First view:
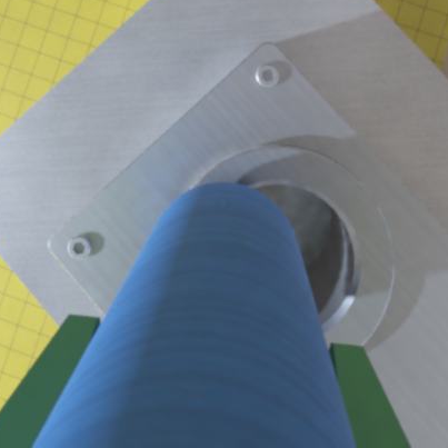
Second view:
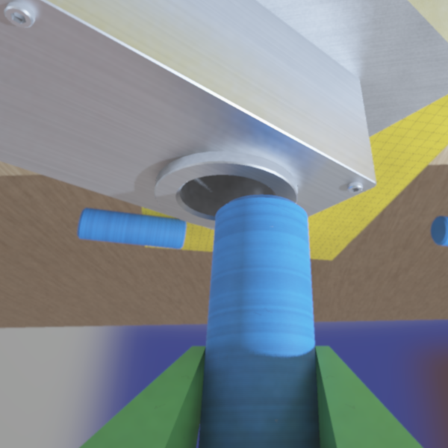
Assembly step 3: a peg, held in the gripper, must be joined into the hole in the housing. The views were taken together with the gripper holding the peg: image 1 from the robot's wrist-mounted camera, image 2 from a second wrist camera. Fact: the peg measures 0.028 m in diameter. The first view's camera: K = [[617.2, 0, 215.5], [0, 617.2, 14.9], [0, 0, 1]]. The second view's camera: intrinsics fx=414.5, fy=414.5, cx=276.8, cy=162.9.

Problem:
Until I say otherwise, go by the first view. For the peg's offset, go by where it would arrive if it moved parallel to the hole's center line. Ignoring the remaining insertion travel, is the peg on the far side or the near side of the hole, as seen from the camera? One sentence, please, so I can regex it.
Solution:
It is on the near side.
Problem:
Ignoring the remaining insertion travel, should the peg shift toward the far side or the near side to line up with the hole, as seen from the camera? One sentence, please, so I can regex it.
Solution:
It should shift toward the far side.
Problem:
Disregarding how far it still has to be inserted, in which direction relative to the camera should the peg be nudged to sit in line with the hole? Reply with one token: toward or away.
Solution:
away
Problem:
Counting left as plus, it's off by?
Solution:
10.5 mm
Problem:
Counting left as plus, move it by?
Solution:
-10.5 mm
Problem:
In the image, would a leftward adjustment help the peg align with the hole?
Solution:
No
